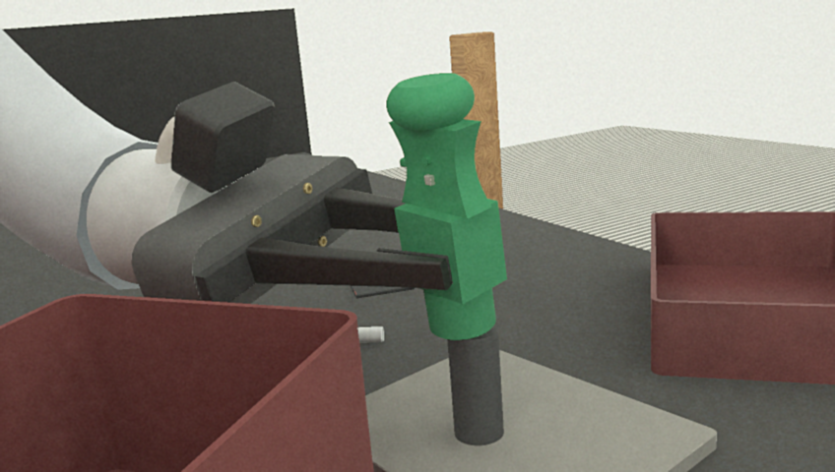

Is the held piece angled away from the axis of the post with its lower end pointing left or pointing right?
right

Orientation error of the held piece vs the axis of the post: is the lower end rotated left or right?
right

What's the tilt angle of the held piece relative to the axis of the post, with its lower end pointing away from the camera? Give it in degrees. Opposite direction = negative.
6.2

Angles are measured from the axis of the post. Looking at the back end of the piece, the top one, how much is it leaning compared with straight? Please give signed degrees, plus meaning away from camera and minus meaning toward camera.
-6.2°

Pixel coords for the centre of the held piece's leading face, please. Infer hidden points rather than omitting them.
(462, 323)

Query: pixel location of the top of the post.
(472, 329)

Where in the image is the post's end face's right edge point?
(498, 327)

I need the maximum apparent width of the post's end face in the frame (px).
52 px

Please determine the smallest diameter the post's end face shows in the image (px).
20 px

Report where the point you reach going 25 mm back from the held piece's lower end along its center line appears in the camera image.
(454, 266)

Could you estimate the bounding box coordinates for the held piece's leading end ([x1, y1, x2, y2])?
[429, 307, 495, 340]

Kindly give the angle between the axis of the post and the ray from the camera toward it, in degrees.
66.9 degrees

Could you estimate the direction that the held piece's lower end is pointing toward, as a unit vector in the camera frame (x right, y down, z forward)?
[0.15, 0.92, 0.37]

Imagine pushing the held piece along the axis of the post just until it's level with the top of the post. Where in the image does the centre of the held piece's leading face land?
(463, 330)

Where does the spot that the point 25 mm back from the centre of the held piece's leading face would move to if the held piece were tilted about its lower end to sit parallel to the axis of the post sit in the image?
(458, 263)
